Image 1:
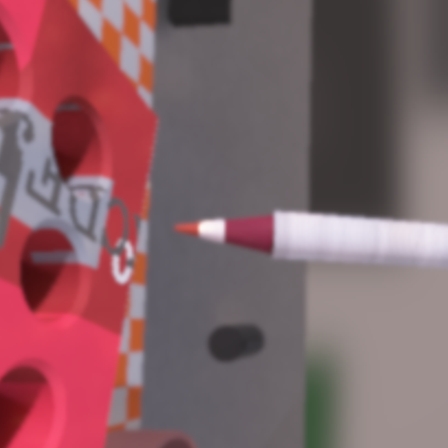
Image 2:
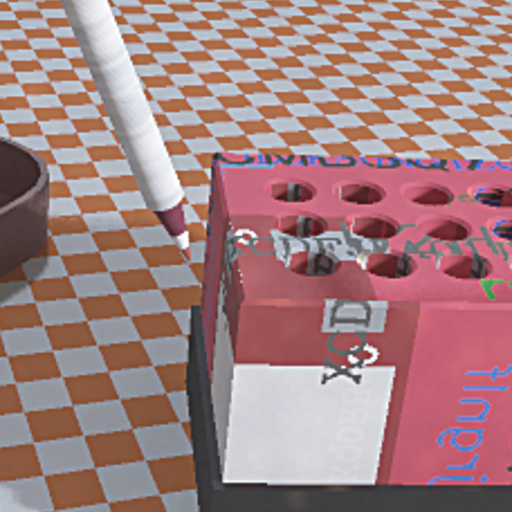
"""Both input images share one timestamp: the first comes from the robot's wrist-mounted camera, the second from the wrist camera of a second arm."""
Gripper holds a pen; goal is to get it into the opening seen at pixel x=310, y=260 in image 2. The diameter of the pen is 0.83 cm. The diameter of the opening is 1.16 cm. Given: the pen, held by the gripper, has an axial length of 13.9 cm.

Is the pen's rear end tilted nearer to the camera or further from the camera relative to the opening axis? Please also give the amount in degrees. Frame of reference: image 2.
8° nearer
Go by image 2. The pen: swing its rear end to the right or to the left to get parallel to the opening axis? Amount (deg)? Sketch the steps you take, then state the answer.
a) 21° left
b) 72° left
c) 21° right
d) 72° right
Leading end at (189, 260)
50 mm back along its center line: (110, 66)
If it were straight, that would be at (205, 44)
The difference has a component of 89.9 px to the left
At about 5.03 px/mm, that's 89.9 / 5.03 = 17.9 mm
Its rear end leans asin(17.9 / 50) = 21° that way, so its leading end points to the right
Answer: c
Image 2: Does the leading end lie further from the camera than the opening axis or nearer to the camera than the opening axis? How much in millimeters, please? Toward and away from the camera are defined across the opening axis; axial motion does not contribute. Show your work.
Image 2: leading end at (189, 260), opening at (310, 260)
Image 1: leading end at (175, 228), opening at (84, 149)
Let g be the gap along the axis, d the offset away from image 2's camera, and s the offset to the right in image 2
s ≈ -26.5 mm
In image 2 it looks -3.2 mm out along the axis: 0.87 g + 0.5 d + 0.03 s = -3.2
In image 1 it looks 12.5 mm out along the axis: 0.85 g - 0.35 d - 0.39 s = 12.5
Solving: g = 0.3 mm, d = -5.4 mm
Answer: 5.4 mm nearer
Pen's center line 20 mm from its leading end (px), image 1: (289, 236)
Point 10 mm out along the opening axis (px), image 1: (156, 147)
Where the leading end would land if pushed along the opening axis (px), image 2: (189, 261)
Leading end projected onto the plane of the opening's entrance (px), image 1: (173, 228)
